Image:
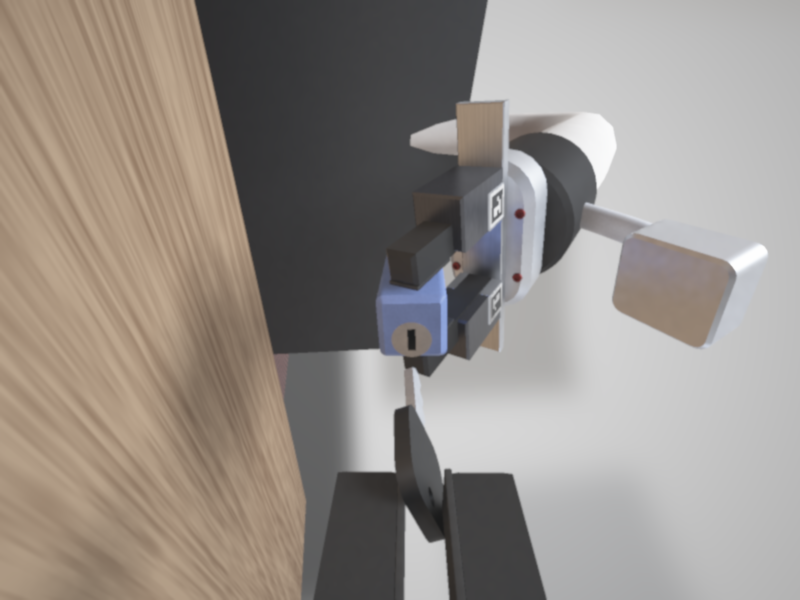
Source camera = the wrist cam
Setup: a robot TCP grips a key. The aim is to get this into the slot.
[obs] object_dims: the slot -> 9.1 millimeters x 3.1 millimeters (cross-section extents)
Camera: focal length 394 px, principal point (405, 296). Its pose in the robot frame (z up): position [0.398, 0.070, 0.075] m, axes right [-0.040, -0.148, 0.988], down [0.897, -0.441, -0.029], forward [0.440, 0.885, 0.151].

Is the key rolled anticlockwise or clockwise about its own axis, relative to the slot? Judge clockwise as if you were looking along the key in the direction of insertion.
anticlockwise
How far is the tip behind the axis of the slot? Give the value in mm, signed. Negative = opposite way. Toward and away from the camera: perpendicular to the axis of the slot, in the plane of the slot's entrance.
-2.2
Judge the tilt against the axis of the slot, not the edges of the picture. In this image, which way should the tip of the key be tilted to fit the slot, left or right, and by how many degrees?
Right, 4 degrees
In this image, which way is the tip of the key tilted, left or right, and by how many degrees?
Left, 4 degrees
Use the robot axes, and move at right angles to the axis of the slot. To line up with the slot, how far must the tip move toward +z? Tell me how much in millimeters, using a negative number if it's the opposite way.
-0.8
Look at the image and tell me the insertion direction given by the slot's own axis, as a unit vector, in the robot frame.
[0.00, 0.98, 0.19]
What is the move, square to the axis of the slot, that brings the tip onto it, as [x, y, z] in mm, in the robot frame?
[2.2, 0.1, -0.8]
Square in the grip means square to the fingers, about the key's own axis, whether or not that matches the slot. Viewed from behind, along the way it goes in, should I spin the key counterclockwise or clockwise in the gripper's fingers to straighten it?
clockwise
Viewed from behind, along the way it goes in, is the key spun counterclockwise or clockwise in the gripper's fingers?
counterclockwise
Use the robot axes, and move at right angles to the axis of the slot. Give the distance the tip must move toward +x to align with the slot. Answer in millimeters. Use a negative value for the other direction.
2.2
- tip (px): (412, 373)
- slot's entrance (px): (411, 339)
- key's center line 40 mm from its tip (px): (422, 488)
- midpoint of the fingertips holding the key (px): (424, 486)
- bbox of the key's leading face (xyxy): [407, 368, 418, 377]
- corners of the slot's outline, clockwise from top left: (406, 329), (415, 329), (416, 350), (407, 350)
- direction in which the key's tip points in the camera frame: [-0.04, -0.46, 0.89]
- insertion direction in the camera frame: [0.04, -0.44, 0.90]
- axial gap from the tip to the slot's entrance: 22.5 mm
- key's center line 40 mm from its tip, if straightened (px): (408, 485)
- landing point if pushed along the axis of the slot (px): (414, 334)
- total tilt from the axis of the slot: 5°
